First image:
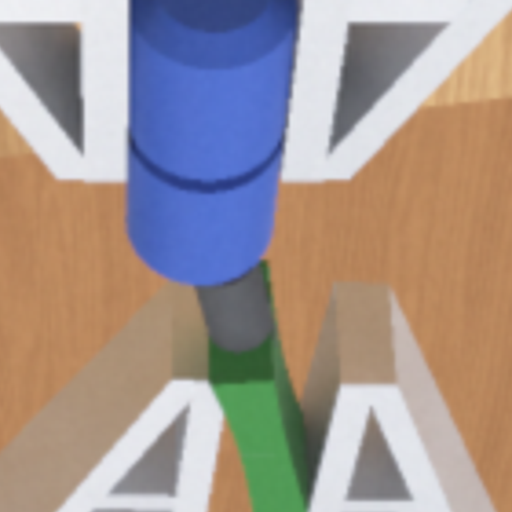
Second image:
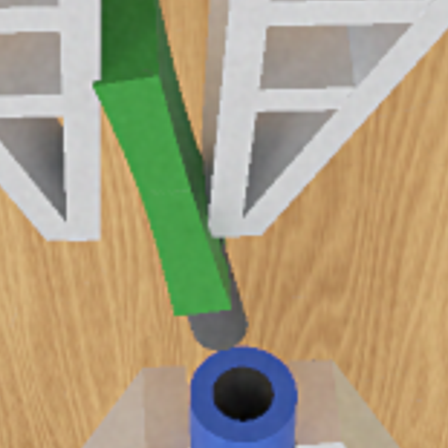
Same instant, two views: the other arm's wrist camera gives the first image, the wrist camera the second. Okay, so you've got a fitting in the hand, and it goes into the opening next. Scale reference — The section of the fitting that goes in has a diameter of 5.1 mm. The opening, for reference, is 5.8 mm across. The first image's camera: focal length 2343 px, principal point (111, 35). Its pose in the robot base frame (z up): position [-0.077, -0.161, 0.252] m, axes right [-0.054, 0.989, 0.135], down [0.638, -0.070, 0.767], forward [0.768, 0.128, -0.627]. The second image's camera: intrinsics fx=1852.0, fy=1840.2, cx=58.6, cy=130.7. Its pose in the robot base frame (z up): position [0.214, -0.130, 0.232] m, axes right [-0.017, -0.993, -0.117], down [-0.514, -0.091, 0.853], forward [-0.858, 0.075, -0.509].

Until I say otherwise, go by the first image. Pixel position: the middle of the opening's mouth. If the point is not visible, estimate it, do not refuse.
(199, 220)
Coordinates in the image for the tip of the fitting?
(221, 256)
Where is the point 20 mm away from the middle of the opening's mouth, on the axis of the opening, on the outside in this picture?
(191, 356)
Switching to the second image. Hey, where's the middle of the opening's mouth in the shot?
(242, 393)
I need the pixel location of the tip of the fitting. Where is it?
(220, 328)
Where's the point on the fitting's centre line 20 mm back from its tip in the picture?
(179, 202)
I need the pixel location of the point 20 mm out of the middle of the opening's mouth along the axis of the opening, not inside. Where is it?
(244, 284)
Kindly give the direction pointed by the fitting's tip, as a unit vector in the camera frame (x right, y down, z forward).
[0.23, 0.60, 0.77]
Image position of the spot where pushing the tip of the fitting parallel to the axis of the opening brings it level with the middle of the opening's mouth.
(220, 374)
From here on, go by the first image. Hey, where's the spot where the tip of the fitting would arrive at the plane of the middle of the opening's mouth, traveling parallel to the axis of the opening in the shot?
(226, 192)
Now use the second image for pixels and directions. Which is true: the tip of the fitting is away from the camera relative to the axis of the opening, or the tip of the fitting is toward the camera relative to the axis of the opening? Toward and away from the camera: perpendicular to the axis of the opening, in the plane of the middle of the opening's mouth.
away
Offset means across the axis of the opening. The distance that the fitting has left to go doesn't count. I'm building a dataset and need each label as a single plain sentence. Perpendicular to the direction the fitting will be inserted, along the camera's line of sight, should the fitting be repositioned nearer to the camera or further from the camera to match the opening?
It should be repositioned nearer to the camera.
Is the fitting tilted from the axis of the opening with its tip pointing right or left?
right
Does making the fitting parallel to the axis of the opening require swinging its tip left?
yes
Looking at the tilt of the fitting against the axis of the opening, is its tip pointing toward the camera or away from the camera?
toward
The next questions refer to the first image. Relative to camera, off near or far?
Far
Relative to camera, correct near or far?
Near
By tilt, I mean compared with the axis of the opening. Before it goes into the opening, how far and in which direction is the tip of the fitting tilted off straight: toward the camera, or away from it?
3° toward the camera
